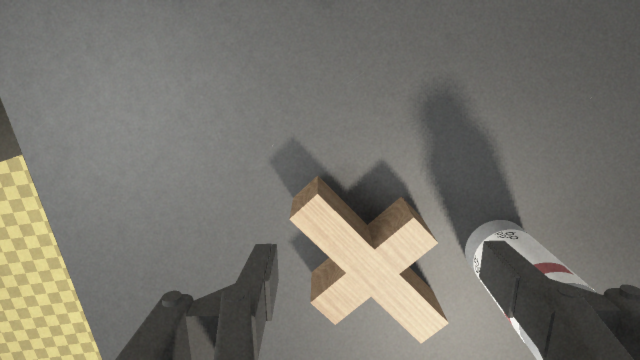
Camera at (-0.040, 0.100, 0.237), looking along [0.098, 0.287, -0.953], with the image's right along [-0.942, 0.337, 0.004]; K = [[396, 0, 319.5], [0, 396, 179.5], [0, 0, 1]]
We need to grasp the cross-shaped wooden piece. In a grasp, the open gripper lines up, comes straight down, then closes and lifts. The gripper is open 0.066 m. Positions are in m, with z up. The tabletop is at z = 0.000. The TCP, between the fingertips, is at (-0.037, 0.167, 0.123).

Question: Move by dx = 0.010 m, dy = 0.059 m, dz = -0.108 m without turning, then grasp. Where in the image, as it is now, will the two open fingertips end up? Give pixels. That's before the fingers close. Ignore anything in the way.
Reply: (313, 259) and (418, 257)

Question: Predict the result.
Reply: It's held firmly, and lifts cleanly.

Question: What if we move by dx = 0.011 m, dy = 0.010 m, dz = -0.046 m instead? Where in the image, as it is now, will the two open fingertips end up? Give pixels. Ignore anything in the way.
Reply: (273, 235) and (421, 233)

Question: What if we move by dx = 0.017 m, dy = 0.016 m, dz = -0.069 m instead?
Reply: (271, 231) and (401, 229)

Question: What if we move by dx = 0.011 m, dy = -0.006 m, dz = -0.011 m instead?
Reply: (246, 240) and (434, 238)

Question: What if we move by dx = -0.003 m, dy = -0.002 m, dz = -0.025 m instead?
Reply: (290, 222) and (462, 220)
